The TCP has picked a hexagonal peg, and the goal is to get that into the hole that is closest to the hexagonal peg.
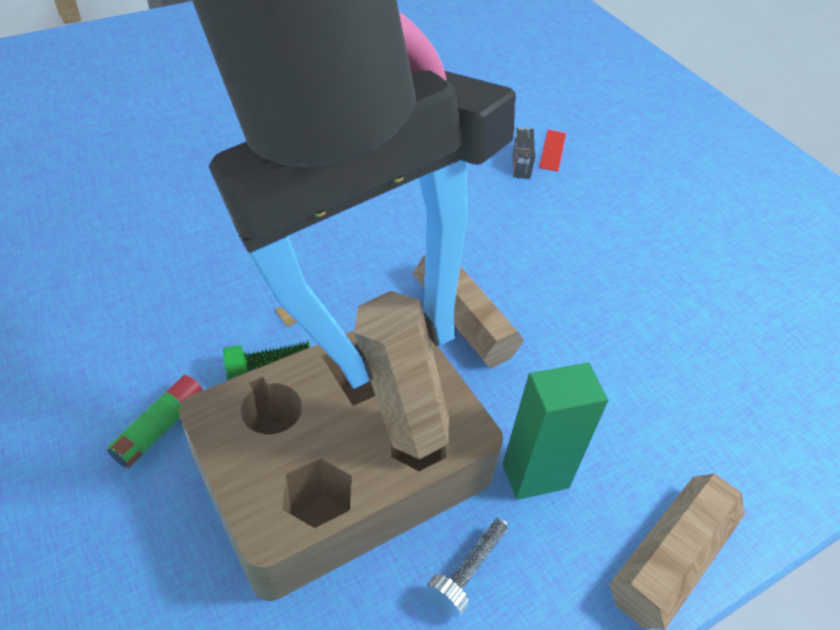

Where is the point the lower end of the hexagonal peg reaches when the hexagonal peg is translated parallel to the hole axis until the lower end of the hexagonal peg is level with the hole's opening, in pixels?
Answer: (419,442)
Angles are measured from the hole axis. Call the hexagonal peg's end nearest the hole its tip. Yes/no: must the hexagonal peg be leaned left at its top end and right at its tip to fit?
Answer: no
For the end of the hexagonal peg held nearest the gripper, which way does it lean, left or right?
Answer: left
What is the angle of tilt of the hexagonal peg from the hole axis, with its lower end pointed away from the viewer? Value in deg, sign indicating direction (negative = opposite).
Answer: -3
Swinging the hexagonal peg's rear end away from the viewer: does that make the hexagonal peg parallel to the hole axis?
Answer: No
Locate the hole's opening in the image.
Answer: (418,443)
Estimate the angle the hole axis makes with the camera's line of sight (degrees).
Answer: 31 degrees
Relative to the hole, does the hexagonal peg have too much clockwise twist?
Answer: Yes.
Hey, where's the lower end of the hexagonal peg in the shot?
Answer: (421,432)
